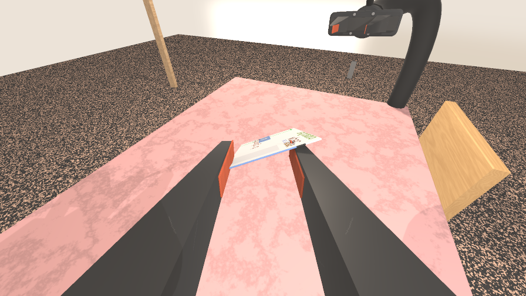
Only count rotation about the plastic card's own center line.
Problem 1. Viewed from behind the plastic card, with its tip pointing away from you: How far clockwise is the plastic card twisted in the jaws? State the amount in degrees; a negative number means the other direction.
-18.5
